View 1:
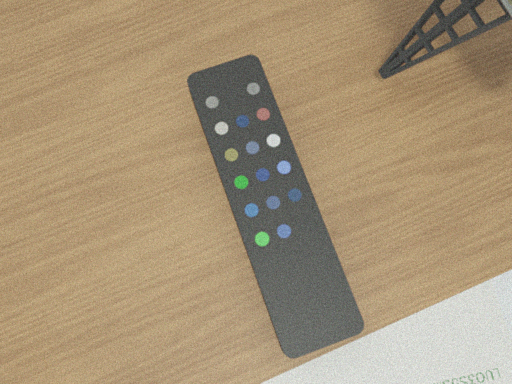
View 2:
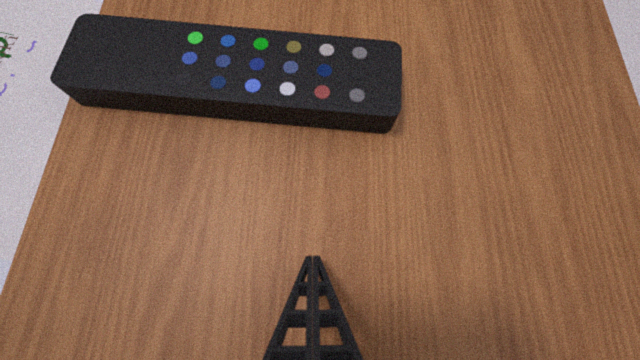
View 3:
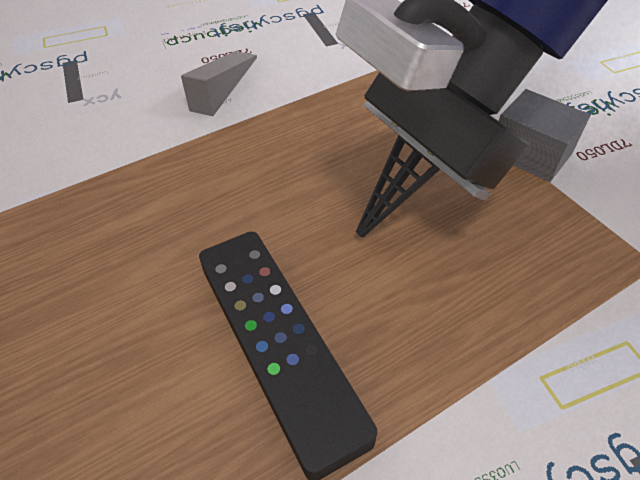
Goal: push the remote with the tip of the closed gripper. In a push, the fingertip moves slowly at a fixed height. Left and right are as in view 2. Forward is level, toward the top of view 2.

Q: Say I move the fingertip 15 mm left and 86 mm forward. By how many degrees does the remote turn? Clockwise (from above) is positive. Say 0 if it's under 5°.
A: -12
